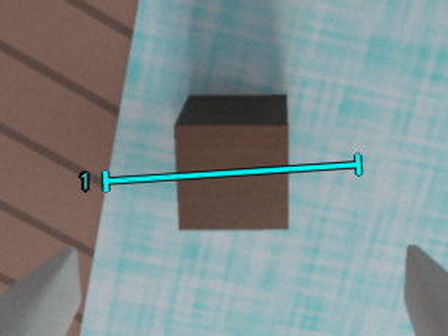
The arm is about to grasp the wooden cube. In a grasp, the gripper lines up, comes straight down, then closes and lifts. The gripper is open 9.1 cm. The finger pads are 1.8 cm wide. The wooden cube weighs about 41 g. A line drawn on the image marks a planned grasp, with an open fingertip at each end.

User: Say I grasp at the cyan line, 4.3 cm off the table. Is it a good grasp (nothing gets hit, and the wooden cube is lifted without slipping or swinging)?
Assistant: No.
